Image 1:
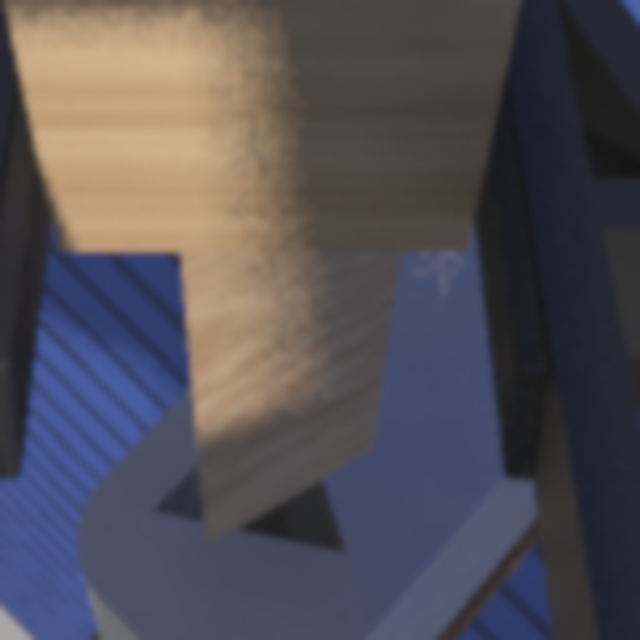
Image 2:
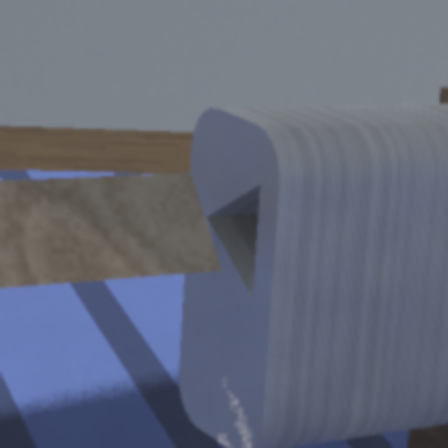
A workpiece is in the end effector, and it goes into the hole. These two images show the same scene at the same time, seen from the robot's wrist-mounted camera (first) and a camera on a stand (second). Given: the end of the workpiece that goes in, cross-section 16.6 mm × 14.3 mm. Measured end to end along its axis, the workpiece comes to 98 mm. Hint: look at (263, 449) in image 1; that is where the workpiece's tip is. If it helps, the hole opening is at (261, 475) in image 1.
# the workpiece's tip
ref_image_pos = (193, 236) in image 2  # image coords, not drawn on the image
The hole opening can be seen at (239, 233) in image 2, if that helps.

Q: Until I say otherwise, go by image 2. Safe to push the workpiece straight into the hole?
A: No. Turn the workpiece 42 degrees clockwise, as seen from its rear end. Then guide it straight in.
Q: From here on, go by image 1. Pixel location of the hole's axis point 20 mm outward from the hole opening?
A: (261, 401)
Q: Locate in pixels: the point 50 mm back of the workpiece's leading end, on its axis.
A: (262, 209)
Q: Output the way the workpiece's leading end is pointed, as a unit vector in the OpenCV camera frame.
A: [0.00, 0.54, 0.84]
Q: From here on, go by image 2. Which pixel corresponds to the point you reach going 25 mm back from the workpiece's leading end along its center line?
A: (33, 246)
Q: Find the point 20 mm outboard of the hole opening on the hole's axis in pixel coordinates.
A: (117, 241)
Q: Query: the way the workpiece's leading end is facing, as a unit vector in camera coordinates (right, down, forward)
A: [0.74, -0.10, 0.66]
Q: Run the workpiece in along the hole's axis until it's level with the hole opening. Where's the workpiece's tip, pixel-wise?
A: (239, 233)
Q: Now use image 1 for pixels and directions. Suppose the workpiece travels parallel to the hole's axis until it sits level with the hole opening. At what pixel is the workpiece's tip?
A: (263, 476)
